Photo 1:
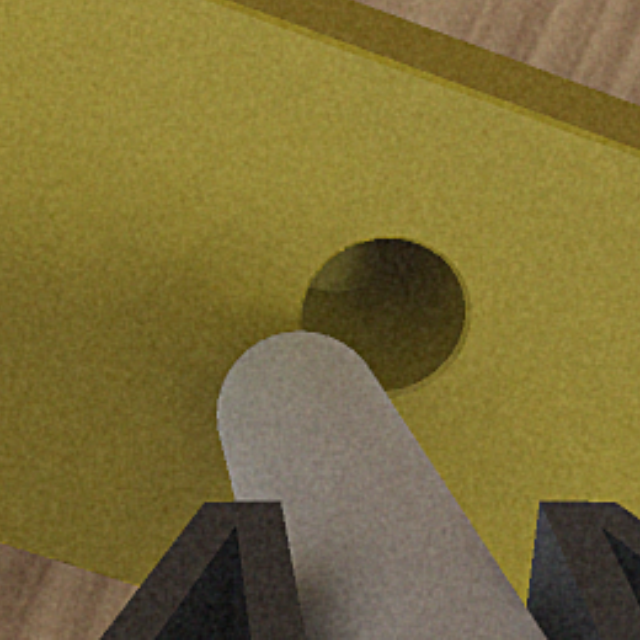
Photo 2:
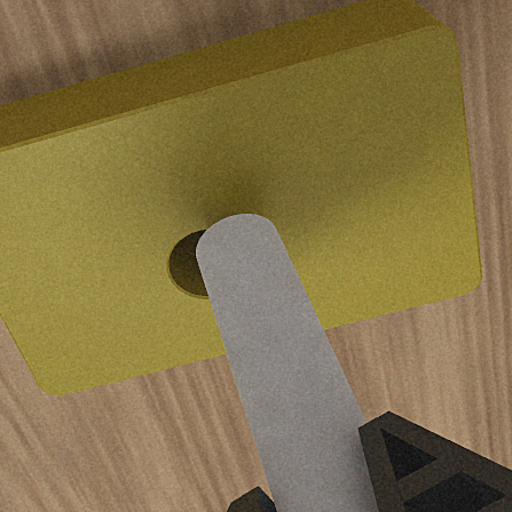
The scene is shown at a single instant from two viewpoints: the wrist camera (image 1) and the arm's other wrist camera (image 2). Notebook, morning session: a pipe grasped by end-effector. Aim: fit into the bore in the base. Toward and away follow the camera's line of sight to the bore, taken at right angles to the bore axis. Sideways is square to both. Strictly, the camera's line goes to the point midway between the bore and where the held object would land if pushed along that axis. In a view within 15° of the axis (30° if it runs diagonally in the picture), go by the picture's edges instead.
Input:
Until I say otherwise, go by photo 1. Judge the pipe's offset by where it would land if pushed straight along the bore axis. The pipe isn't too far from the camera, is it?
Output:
Yes, it is.
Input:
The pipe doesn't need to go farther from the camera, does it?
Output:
No, it doesn't.
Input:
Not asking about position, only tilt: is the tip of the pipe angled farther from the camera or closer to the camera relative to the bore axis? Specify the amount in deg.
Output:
Farther, 14 degrees
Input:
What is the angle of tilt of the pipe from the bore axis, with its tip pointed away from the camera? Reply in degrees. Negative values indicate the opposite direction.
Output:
14
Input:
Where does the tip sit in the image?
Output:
x=300, y=415
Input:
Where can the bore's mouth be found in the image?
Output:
x=384, y=318
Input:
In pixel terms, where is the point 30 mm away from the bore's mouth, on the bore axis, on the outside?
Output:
x=471, y=497
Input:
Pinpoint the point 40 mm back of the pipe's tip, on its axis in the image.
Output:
x=380, y=598
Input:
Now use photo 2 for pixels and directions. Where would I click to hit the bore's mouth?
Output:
x=209, y=265
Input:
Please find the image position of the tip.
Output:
x=237, y=246
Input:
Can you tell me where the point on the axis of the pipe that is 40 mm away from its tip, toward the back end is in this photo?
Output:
x=314, y=442
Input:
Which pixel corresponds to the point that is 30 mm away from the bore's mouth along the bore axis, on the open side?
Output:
x=221, y=374
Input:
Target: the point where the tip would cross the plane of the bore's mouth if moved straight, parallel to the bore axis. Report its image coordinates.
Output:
x=233, y=221
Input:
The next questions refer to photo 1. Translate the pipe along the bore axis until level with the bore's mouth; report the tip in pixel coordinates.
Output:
x=285, y=370
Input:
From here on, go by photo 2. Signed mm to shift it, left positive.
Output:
6 mm
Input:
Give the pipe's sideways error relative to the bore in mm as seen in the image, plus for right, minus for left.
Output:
+6 mm
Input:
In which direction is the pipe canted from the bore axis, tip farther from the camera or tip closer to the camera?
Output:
Closer
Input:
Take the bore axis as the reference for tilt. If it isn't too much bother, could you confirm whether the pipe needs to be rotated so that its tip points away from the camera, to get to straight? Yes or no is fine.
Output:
Yes
